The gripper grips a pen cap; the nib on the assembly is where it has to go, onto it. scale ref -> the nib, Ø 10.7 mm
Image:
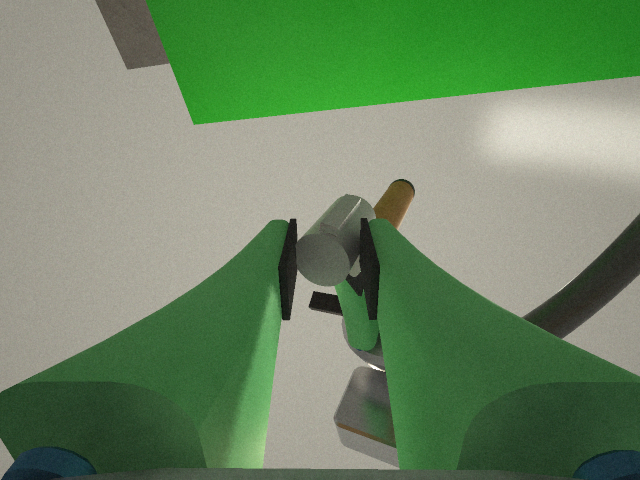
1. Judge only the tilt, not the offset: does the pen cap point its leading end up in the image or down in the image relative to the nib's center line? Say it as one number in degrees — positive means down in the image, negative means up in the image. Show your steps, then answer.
Leading end at (352, 217)
20 mm back along its center line: (331, 245)
If it were straight, that would be at (332, 241)
The difference has a component of 4.3 px down in the image
At about 3.3 px/mm, that's 4.3 / 3.3 = 1.3 mm
Its rear end leans asin(1.3 / 20) = 4° that way, so its leading end points up in the image
Final answer: -4
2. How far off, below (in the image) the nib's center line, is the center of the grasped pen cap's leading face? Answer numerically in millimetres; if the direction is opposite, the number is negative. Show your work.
Leading end at (352, 217), nib at (353, 272)
Gap along the axis ≈ 2.4 mm
Pushed straight on, it lands at (354, 214)
Its miss has a component of 57.7 px up in the image
Scale that way ≈ 2.66 px/mm
Offset = 57.7 / 2.66 = 21.7 mm
Final answer: -21.7
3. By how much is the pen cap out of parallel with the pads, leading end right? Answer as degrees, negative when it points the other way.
20
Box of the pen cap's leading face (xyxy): [330, 194, 376, 238]
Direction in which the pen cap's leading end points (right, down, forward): [0.36, -0.44, 0.82]
